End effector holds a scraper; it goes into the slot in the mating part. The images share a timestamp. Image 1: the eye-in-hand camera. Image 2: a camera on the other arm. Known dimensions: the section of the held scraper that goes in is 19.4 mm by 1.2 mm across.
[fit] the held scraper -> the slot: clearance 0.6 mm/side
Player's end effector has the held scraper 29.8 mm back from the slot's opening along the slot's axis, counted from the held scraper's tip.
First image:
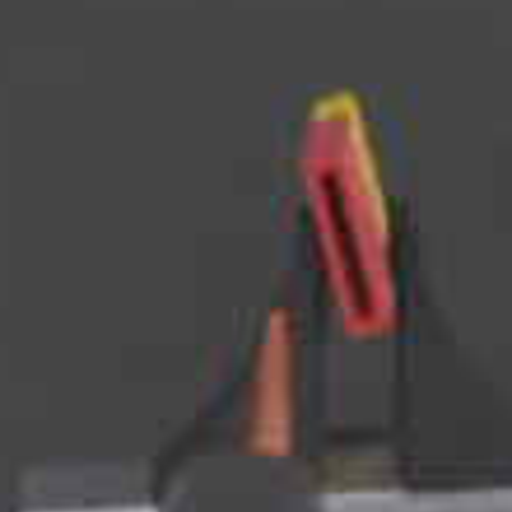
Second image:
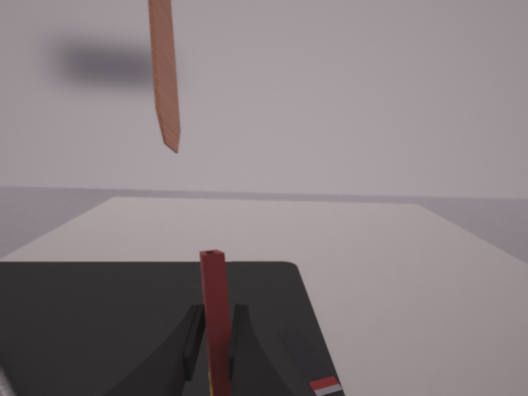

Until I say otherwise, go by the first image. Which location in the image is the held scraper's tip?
[283, 373]
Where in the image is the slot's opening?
[347, 247]
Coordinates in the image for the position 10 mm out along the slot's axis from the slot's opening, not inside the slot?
[345, 264]
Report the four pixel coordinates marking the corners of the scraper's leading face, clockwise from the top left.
[279, 327], [284, 327], [287, 418], [282, 418]
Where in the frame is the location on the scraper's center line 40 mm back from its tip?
[262, 492]
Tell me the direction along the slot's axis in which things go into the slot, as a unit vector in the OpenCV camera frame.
[-0.02, -0.31, 0.95]
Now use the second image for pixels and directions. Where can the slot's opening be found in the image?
[210, 251]
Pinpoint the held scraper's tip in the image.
[171, 148]
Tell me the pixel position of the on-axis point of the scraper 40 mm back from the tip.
[161, 14]
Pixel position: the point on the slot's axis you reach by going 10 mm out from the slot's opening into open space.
[207, 218]
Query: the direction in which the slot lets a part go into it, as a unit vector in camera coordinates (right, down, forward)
[0.10, 0.99, -0.10]
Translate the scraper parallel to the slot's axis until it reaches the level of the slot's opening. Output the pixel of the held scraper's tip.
[178, 256]
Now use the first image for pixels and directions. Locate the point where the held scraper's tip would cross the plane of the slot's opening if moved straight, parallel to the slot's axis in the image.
[295, 308]
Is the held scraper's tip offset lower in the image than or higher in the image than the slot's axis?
Lower
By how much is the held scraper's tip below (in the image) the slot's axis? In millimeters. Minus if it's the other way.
8
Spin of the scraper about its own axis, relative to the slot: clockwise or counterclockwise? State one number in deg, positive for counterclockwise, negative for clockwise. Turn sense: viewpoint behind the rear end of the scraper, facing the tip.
-13.8
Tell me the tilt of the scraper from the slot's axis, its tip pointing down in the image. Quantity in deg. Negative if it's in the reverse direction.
0.0
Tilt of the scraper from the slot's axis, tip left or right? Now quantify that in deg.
0.0°
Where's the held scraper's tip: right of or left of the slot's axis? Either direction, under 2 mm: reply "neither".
Left
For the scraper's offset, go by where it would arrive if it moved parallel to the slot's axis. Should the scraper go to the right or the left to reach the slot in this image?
The right
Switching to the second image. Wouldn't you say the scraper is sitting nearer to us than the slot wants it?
Yes
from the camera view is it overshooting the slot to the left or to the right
to the left
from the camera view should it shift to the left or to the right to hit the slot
to the right
